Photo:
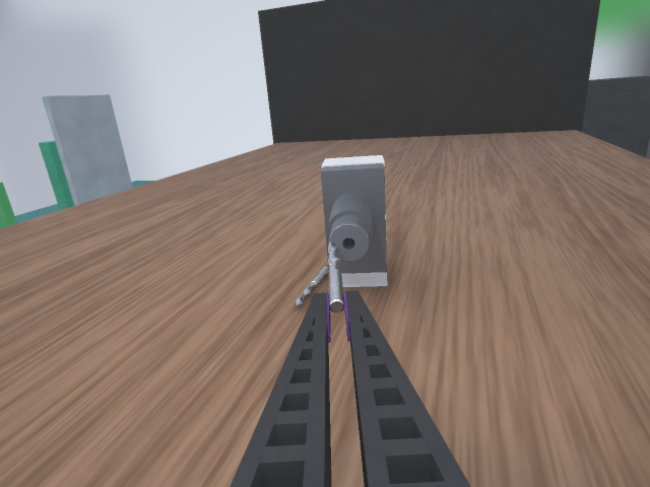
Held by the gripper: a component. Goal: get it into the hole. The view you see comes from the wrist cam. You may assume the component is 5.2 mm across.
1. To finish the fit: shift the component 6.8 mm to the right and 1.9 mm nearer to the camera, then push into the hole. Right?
No. Tilt the component's rear end 5° to the left, pivoting on its leading end. Then make that move, and guide it straight in.
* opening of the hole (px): (348, 243)
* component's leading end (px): (333, 245)
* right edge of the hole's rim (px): (354, 244)
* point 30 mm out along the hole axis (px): (346, 270)
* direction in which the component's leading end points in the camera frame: [0.00, -0.35, 0.94]
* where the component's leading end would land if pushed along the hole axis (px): (333, 245)
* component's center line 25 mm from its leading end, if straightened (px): (329, 268)
